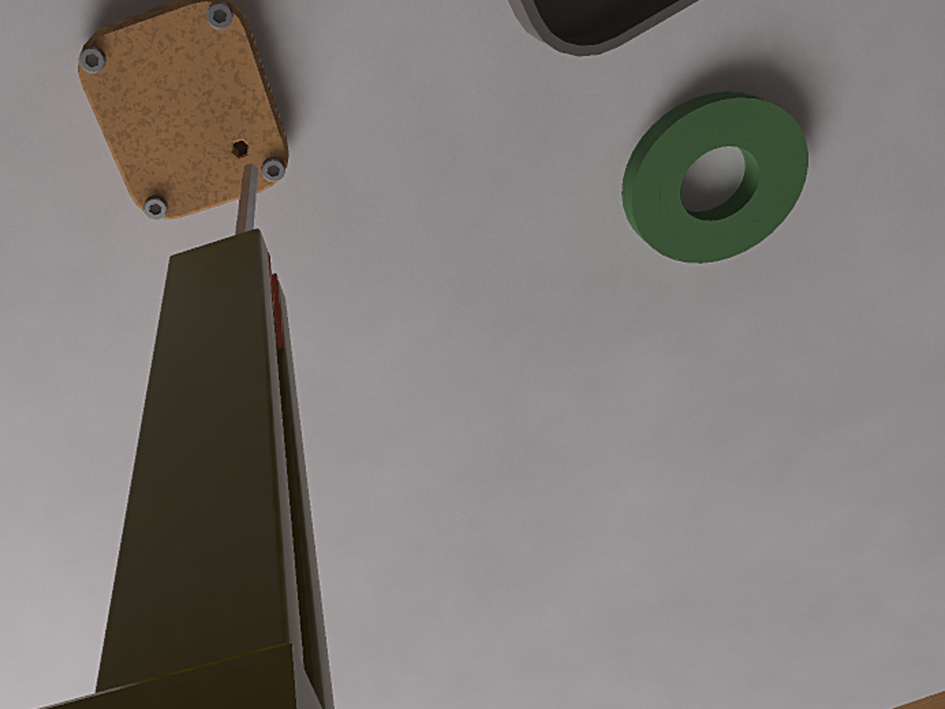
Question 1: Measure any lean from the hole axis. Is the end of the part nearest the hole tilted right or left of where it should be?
right

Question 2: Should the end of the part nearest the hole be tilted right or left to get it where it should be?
left

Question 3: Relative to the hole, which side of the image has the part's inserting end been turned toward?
Right

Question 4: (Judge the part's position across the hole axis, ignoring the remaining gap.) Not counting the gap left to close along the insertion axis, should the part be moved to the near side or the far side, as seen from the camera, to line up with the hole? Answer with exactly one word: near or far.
far

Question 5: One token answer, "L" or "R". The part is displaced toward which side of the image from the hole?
R

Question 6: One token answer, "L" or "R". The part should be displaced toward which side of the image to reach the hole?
L

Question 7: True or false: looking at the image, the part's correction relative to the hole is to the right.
False
